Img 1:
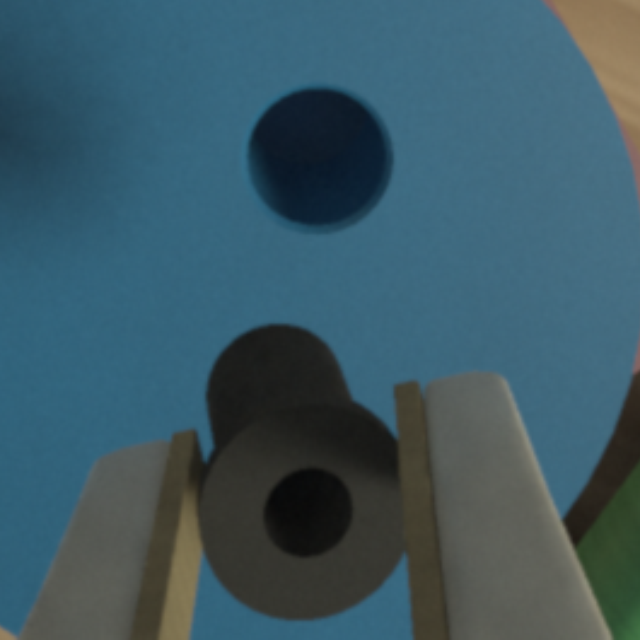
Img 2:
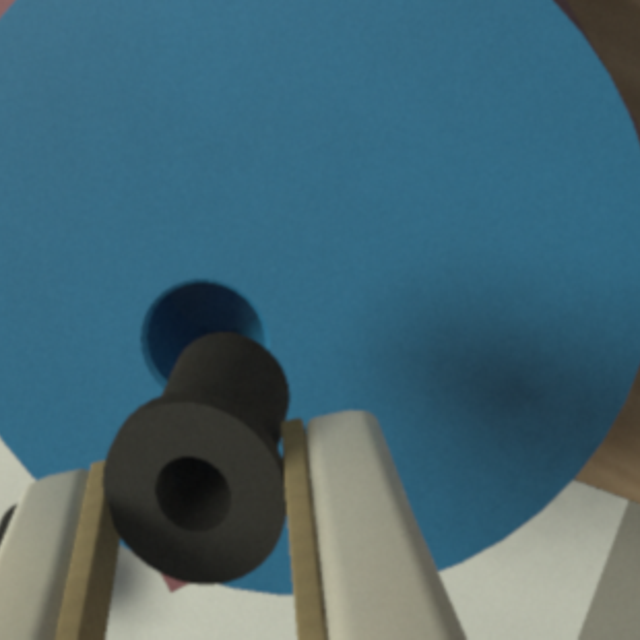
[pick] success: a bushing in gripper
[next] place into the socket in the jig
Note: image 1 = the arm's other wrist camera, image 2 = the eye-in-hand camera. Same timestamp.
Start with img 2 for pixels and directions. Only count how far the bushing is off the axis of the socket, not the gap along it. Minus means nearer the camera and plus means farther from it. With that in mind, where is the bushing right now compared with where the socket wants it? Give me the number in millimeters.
-10.8 mm

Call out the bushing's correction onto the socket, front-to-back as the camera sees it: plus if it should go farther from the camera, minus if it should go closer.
+10.8 mm

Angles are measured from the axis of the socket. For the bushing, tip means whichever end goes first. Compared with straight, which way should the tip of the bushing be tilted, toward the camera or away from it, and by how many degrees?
Away from the camera, 2°

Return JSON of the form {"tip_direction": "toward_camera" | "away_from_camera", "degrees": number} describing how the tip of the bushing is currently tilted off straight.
{"tip_direction": "toward_camera", "degrees": 2}
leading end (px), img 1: (275, 392)
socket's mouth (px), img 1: (317, 159)
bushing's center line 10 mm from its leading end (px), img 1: (291, 450)
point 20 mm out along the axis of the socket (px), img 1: (330, 229)
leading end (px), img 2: (230, 390)
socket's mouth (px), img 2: (205, 342)
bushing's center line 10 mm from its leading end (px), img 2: (212, 441)
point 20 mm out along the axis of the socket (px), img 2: (187, 420)
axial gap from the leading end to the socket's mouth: 32.2 mm
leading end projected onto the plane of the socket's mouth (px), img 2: (250, 270)
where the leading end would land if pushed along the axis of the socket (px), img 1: (264, 247)
